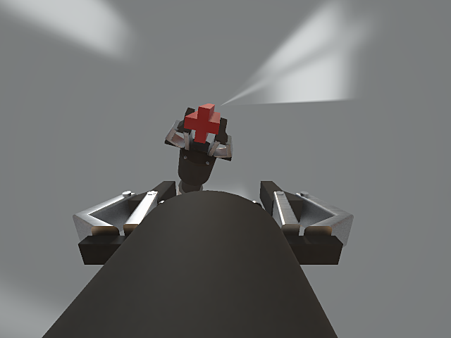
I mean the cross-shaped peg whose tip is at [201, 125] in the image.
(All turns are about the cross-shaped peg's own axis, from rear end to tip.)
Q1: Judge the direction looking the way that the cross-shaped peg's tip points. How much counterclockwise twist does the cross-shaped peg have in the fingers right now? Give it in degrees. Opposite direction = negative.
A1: -5.6
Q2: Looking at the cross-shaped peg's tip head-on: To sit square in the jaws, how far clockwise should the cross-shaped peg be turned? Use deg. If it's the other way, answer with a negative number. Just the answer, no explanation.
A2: +5.6
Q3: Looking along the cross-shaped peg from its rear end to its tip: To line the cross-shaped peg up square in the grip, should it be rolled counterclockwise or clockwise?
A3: counterclockwise
